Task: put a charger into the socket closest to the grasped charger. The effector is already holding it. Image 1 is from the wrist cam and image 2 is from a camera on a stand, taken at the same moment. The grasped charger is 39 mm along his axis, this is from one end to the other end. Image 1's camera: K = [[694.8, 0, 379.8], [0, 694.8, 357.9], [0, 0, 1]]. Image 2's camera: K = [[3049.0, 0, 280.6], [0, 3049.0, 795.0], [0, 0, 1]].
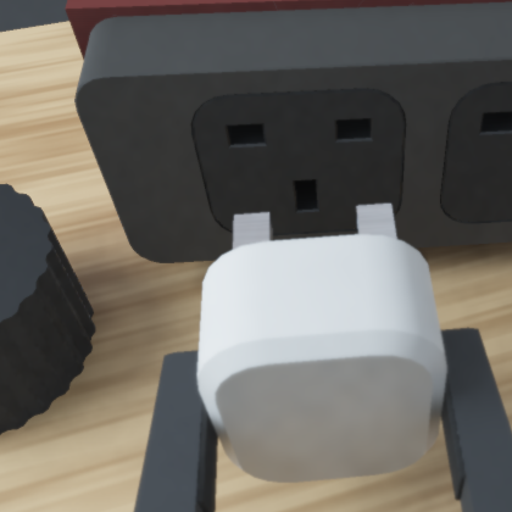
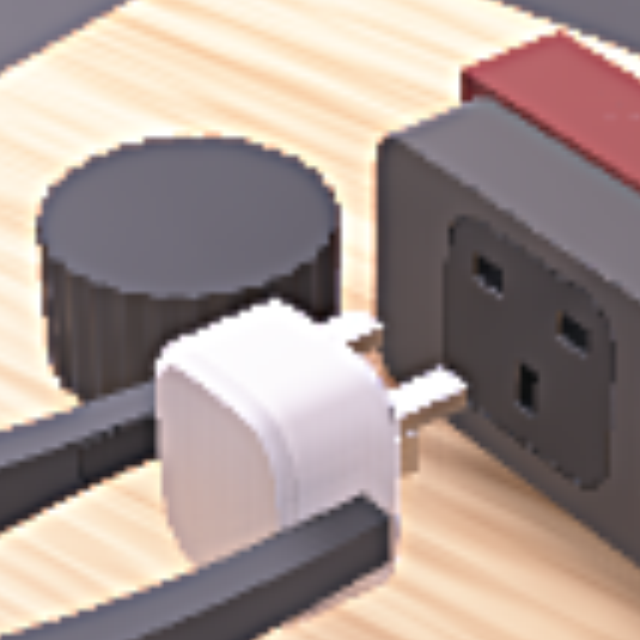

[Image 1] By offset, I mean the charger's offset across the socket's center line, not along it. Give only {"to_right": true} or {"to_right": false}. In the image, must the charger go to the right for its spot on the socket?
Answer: {"to_right": false}

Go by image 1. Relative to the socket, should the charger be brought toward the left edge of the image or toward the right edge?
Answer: It should be brought toward the left edge.

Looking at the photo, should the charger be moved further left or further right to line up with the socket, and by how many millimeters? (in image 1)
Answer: Further left, 2 mm

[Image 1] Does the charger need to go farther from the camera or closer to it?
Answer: Farther from the camera, by 1 mm.
